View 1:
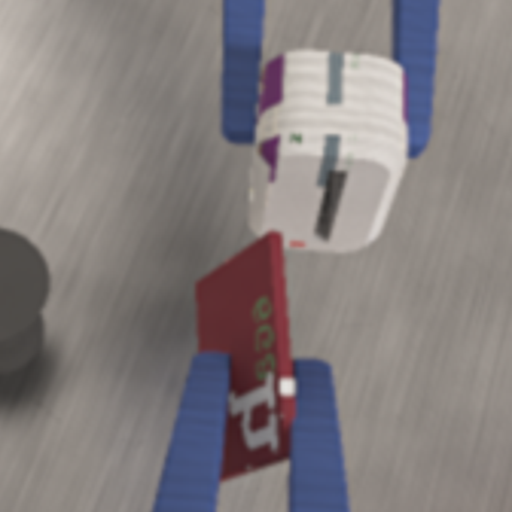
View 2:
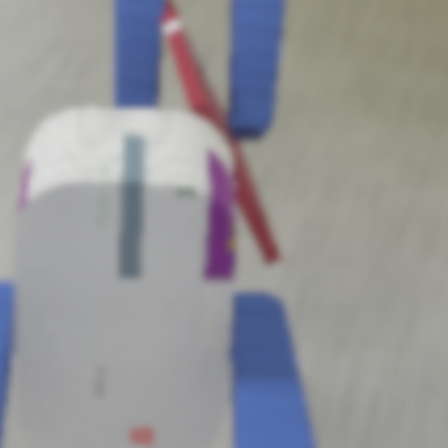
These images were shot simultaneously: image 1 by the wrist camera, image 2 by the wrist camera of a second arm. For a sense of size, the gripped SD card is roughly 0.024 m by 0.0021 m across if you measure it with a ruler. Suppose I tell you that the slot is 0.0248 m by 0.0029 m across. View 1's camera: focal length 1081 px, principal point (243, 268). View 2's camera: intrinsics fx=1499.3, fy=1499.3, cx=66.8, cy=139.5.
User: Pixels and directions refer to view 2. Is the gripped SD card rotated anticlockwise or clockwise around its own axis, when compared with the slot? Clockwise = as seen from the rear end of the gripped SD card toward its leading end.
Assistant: Clockwise
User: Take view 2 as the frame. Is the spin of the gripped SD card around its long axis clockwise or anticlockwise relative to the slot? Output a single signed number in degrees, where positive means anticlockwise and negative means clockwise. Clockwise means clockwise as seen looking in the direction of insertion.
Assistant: -26
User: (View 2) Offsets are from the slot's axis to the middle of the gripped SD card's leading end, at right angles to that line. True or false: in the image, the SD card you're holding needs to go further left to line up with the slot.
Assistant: True
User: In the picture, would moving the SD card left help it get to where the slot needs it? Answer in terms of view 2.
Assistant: Yes
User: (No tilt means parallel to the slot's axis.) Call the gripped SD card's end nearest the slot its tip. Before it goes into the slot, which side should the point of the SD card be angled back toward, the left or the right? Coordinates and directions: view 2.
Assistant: It should be angled back toward the left.
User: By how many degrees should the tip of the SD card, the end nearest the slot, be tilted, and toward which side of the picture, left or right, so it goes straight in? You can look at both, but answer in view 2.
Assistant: 7° to the left
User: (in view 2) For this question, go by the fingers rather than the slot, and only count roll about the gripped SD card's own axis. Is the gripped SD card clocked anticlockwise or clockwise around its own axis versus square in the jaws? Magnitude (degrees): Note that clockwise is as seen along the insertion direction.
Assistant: Clockwise, 29 degrees
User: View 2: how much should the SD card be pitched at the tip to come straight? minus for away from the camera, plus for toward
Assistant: -4°
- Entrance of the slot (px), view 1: (328, 208)
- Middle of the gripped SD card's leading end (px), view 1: (236, 258)
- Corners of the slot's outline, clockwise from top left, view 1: (329, 170), (348, 171), (328, 243), (311, 241)
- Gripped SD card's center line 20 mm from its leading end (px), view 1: (243, 388)
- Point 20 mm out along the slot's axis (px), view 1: (324, 329)
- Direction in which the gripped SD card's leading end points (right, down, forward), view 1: [-0.06, -0.94, 0.33]
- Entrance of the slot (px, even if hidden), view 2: (116, 243)
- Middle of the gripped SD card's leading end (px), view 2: (237, 187)
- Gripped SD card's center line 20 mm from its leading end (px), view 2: (211, 110)
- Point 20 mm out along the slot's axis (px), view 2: (121, 149)
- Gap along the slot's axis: 10 mm
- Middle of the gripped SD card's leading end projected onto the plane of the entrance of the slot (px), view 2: (241, 237)
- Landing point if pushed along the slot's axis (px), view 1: (240, 197)
